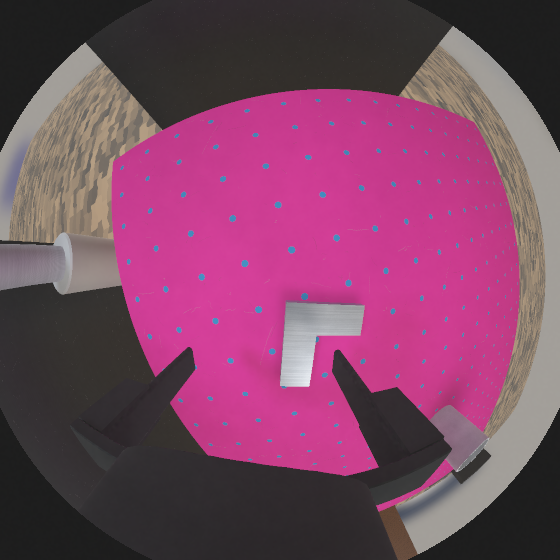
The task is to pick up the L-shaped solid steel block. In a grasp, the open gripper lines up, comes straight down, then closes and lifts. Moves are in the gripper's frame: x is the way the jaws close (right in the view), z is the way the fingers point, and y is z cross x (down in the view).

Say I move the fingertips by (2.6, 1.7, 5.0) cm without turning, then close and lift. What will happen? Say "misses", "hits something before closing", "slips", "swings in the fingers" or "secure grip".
secure grip
